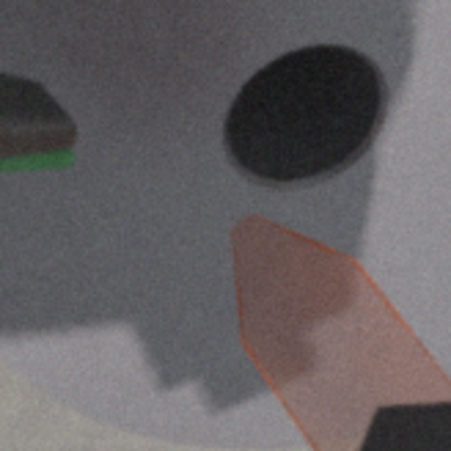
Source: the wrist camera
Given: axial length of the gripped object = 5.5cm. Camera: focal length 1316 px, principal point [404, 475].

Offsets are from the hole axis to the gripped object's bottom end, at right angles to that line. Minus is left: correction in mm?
12 mm
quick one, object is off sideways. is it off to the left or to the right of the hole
to the left
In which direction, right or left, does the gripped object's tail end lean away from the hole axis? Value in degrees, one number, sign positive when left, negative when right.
-7
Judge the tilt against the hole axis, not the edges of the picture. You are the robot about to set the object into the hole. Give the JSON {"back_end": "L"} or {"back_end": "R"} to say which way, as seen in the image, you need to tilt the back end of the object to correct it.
{"back_end": "L"}
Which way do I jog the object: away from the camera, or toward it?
toward
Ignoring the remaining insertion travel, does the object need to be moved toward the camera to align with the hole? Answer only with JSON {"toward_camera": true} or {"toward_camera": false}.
{"toward_camera": true}
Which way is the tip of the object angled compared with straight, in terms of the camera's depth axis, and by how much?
Toward the camera, 2°
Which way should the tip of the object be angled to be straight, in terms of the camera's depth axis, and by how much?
Away from the camera, 2°
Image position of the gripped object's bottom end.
[246, 228]
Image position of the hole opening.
[307, 120]
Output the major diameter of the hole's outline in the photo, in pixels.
164
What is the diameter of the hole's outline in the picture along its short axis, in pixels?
122
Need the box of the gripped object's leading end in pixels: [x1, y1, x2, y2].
[231, 214, 262, 241]
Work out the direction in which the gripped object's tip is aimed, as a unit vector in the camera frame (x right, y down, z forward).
[-0.51, -0.72, 0.48]
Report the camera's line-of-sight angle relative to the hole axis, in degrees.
44
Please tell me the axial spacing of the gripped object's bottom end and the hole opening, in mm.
9
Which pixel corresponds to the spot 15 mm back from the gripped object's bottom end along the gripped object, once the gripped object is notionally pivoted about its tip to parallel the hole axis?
[293, 323]
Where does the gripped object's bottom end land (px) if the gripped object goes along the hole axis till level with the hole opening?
[219, 173]
